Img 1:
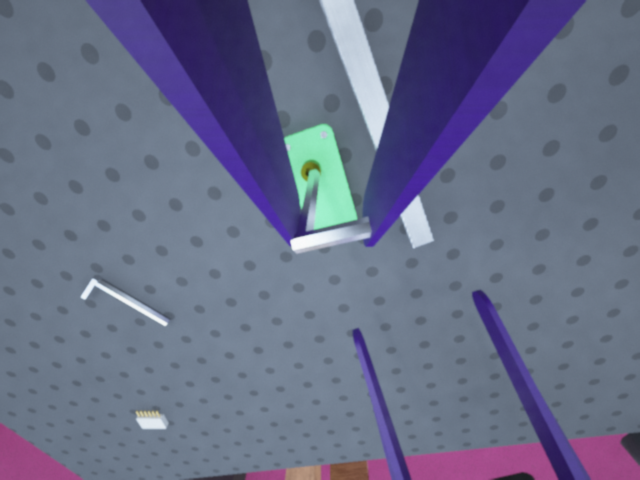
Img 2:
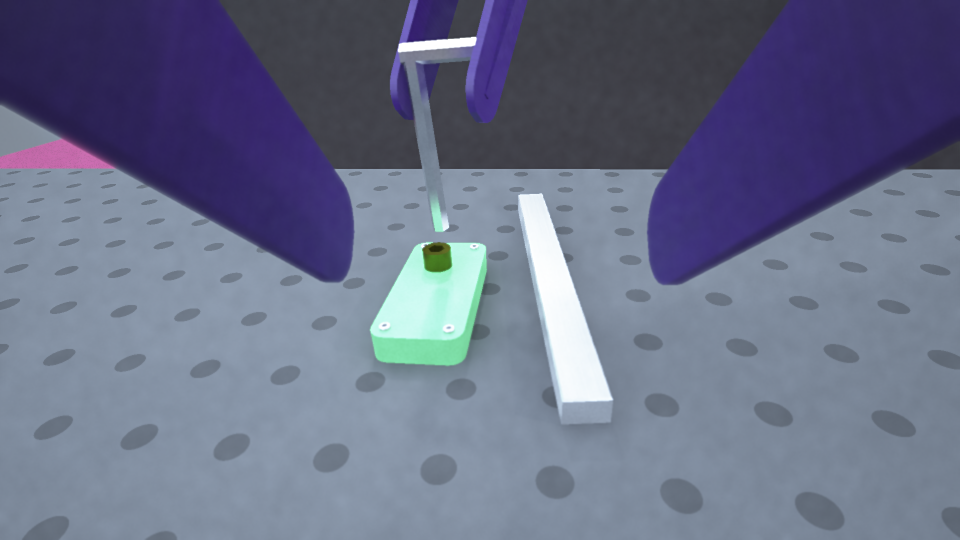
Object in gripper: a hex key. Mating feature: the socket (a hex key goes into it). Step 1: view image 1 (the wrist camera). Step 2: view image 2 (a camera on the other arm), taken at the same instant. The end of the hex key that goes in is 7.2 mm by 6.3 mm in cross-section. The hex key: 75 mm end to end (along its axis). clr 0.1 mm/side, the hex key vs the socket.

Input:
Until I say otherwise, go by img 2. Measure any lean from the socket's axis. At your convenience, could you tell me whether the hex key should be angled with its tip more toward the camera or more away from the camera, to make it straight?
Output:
Toward
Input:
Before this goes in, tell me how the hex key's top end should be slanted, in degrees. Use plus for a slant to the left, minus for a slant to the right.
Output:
-4°
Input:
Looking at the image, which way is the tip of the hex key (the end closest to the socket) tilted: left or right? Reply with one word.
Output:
right
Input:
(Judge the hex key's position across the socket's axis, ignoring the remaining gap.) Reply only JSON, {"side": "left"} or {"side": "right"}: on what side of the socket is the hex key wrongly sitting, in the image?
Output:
{"side": "right"}
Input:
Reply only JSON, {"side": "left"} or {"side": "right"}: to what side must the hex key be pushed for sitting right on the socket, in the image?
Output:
{"side": "left"}
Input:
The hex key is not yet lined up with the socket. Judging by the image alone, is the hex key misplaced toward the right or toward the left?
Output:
Toward the right
